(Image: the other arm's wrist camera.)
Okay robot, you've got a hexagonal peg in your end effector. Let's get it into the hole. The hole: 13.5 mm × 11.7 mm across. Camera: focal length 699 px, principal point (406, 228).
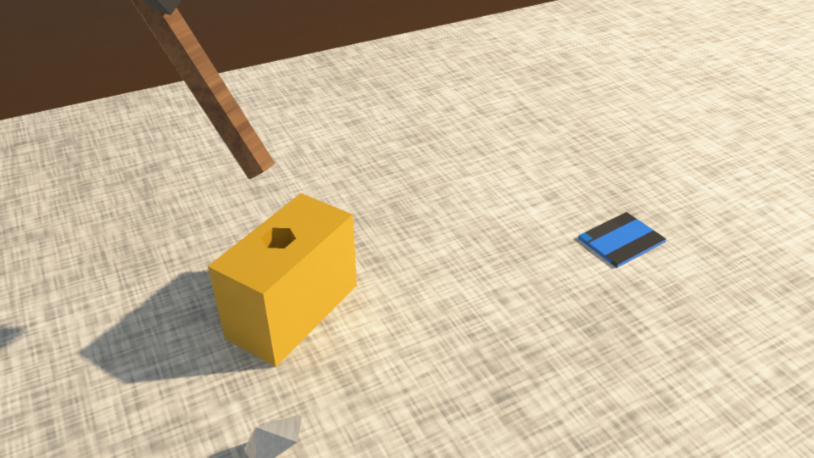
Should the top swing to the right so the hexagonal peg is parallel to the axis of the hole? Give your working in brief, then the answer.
Tip at (261, 170)
50 mm back along its center line: (175, 37)
If it were straight, that would be at (240, 30)
The difference has a component of 68.5 px to the left
At about 3.36 px/mm, that's 68.5 / 3.36 = 20.4 mm
Its top leans asin(20.4 / 50) = 24° that way, so its tip points to the right
So: yes
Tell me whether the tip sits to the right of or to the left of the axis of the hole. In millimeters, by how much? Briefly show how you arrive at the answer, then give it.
Tip at (261, 170), hole at (278, 237)
Gap along the axis ≈ 32.0 mm
Pushed straight in, it lands at (272, 242)
Its miss has a component of 6.6 px to the left
Scale that way ≈ 2.75 px/mm
Offset = 6.6 / 2.75 = 2.4 mm
So: 2.4 mm left
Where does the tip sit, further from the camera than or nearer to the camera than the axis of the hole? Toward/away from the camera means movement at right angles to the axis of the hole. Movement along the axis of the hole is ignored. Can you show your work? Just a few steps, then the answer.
Tip at (261, 170), hole at (278, 237)
Gap along the axis ≈ 32.0 mm
Pushed straight in, it lands at (272, 242)
Its miss has a component of 3.4 px nearer to the camera
Scale that way ≈ 1.72 px/mm
Offset = 3.4 / 1.72 = 2.0 mm
So: nearer
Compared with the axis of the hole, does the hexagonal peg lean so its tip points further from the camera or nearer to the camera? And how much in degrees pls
25° nearer
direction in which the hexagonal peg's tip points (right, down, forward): [0.48, 0.82, 0.32]
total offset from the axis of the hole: 3.1 mm
